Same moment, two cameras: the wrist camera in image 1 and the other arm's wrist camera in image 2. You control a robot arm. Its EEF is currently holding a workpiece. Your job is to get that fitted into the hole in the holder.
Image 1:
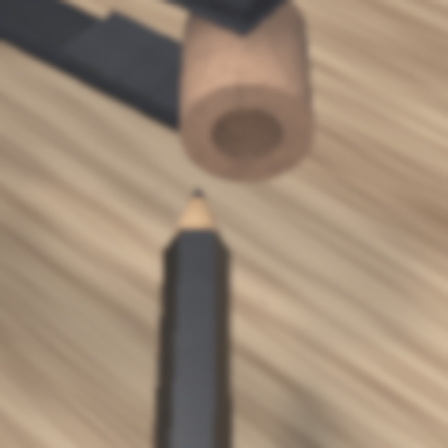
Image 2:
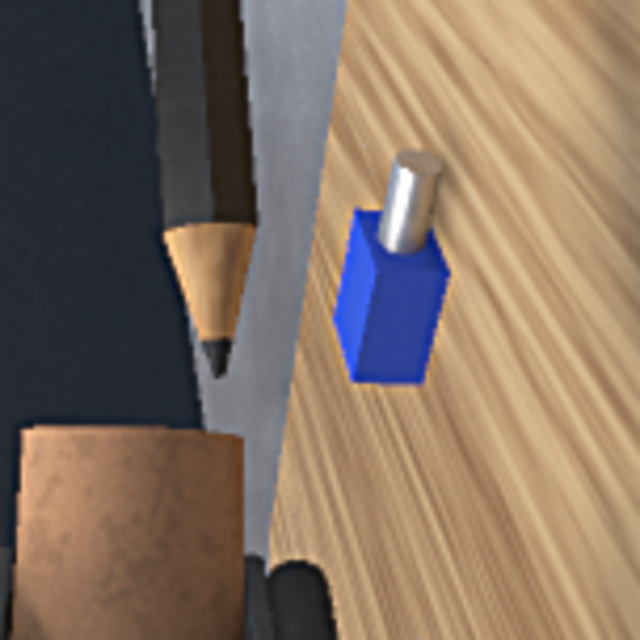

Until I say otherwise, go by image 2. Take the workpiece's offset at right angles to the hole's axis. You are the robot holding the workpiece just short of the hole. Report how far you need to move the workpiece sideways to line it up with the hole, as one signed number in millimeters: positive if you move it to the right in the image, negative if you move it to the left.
-7.5 mm
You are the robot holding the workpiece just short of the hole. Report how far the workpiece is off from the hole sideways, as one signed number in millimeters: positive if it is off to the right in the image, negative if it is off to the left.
+7.5 mm
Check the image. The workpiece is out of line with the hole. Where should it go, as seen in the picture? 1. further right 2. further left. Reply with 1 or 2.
2
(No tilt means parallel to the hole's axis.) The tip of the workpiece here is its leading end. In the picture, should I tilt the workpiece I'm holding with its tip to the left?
Yes
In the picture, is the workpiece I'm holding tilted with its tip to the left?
No
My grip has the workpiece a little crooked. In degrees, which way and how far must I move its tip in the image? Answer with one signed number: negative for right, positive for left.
4.3°
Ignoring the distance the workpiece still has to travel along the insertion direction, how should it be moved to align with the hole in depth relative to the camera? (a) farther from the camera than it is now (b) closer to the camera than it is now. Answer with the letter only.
a
